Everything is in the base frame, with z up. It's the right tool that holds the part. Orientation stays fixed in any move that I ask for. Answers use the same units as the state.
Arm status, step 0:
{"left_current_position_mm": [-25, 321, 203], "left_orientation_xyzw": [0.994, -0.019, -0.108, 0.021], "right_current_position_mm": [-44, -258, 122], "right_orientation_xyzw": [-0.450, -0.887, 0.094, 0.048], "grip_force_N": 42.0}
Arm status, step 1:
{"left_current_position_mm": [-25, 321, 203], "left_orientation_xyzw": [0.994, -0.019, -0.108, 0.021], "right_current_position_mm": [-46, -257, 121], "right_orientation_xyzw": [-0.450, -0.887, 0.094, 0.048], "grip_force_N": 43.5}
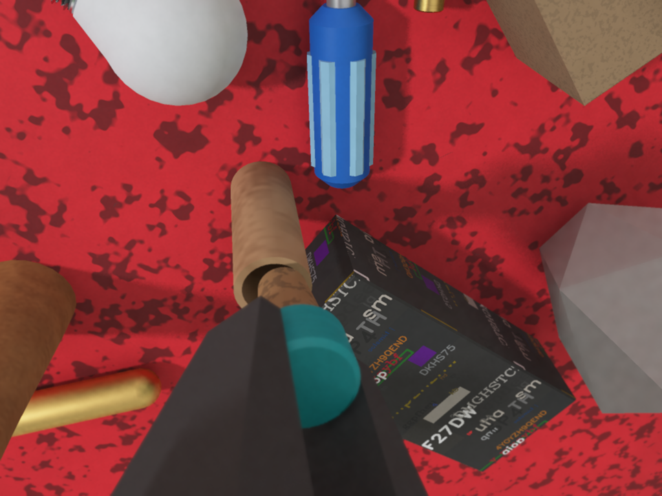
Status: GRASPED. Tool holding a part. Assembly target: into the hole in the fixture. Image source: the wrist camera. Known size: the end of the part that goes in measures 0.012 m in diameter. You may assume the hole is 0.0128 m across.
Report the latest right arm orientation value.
[-0.450, -0.887, 0.094, 0.048]

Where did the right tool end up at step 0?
[-44, -258, 122]

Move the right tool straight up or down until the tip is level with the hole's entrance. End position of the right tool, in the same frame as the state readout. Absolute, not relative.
[-46, -257, 119]
